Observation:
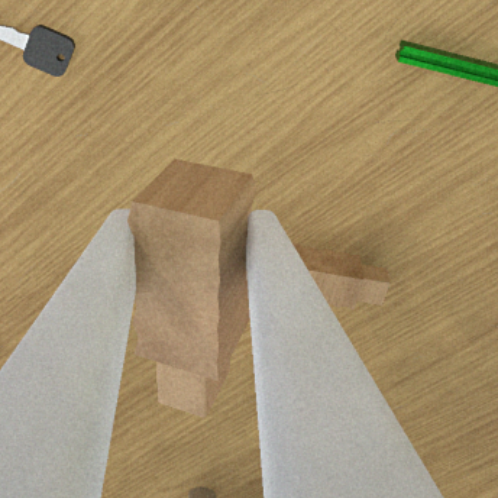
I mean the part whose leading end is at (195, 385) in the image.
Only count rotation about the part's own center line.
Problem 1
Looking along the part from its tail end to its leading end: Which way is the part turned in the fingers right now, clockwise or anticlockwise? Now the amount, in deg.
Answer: Clockwise, 22°

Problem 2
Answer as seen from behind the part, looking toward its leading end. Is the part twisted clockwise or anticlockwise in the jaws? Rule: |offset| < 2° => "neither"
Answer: Clockwise

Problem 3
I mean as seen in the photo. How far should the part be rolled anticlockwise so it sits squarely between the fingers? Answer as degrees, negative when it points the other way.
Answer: 22

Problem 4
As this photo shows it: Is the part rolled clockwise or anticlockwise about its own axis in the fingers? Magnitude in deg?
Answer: Clockwise, 22°
